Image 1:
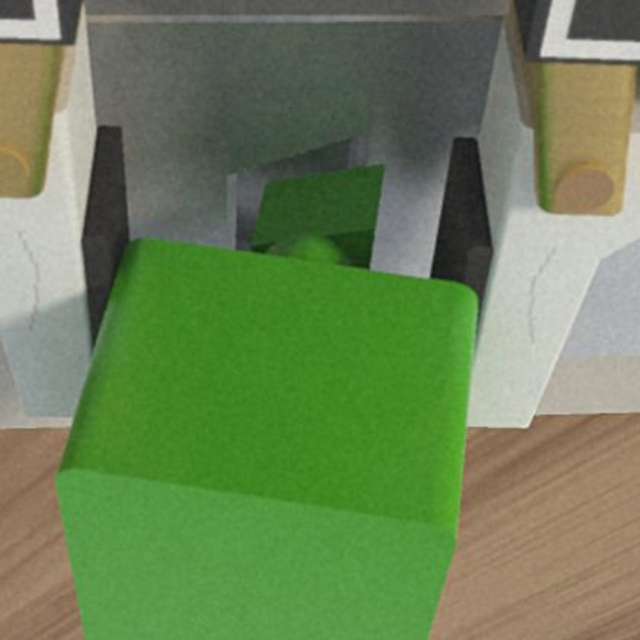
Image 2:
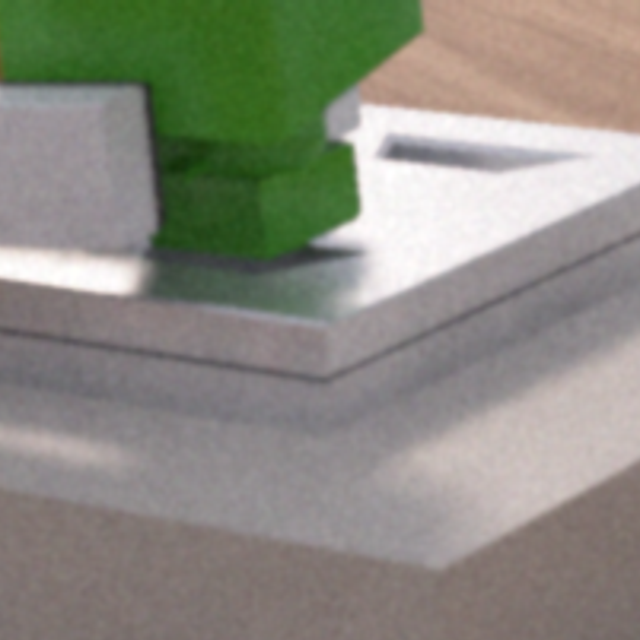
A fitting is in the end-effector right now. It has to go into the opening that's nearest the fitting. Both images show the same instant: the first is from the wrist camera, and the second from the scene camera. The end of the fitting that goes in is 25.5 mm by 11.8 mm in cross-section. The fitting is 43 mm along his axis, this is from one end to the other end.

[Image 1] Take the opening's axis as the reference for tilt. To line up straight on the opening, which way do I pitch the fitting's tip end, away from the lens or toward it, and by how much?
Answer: Toward the lens, 2°

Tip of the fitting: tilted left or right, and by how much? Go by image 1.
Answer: Right by 12°

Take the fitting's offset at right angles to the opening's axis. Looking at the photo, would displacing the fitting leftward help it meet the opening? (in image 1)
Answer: Yes

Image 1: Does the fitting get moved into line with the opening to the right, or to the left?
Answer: left
